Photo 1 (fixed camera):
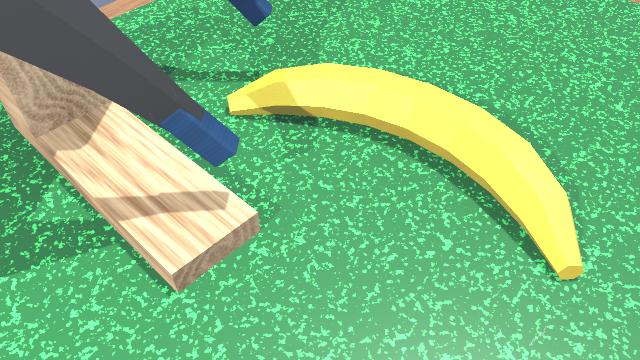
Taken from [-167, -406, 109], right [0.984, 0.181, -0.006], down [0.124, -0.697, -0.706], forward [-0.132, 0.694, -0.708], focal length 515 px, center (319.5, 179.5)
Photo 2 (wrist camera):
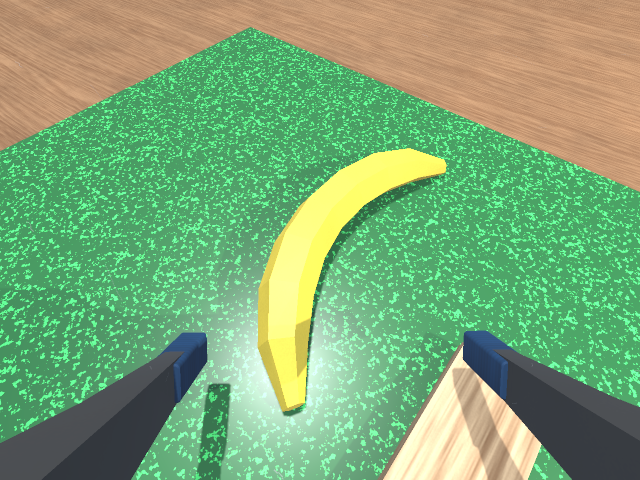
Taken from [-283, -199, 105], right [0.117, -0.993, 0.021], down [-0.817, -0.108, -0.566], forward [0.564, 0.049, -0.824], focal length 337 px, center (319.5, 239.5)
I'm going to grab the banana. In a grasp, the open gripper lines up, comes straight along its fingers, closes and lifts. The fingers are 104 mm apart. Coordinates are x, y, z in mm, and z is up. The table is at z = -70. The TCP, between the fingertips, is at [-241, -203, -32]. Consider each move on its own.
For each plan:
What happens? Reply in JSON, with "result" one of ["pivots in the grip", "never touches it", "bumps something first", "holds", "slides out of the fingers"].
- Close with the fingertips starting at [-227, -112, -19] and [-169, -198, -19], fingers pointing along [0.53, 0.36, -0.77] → {"result": "never touches it"}
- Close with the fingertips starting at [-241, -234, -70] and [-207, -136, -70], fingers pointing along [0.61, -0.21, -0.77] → {"result": "bumps something first"}
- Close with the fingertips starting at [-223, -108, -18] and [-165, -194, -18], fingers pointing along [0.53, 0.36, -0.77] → {"result": "never touches it"}
